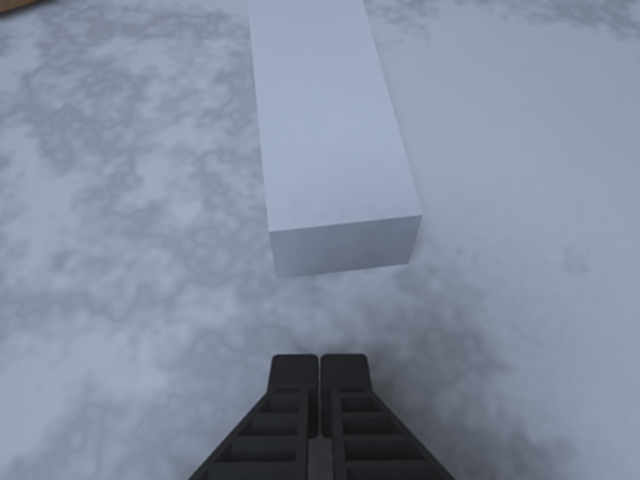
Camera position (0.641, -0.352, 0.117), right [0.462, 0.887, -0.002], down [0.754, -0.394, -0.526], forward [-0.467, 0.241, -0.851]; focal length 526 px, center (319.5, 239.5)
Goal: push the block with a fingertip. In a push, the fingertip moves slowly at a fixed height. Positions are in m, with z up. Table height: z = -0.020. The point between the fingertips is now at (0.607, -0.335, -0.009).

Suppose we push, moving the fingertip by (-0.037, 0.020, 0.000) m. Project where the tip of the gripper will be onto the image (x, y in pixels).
(322, 231)

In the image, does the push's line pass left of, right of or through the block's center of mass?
Through it

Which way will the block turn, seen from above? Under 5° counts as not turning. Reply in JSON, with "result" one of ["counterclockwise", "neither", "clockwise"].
{"result": "neither"}
